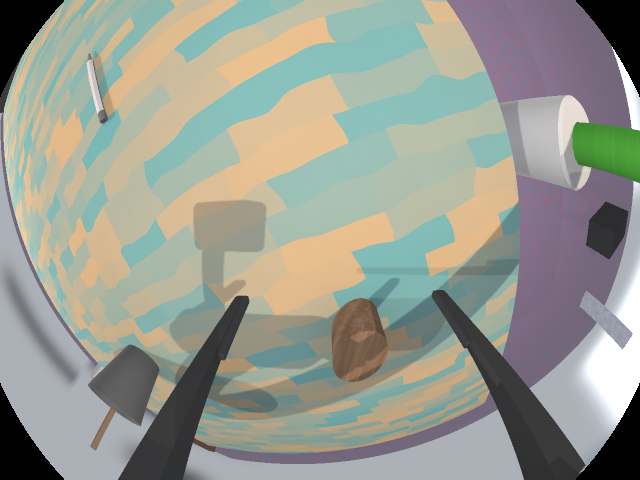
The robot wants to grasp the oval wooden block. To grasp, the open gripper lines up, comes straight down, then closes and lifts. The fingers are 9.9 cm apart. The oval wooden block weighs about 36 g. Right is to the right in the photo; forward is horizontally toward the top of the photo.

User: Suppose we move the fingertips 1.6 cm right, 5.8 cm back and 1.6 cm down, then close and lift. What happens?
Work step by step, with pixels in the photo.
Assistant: Open fingertips: (290, 347) and (420, 340)
Their height above the table: 2.1 cm
Way in: clear.
The fingers overlap it by 1.2 cm from their tips.
Width at the pads: 3.6 cm
Once gripped, the pads press on it head-on.
Weight: about 36 g
Center of mass: (357, 342), 0.0 cm horizontally from the middle of where it's gripped
The pads can hold that.
Answer: It's held firmly, and lifts cleanly.

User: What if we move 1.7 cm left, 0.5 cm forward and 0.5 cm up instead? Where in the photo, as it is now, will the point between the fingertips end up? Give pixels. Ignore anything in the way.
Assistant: (309, 297)

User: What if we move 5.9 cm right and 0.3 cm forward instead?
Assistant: (447, 289)
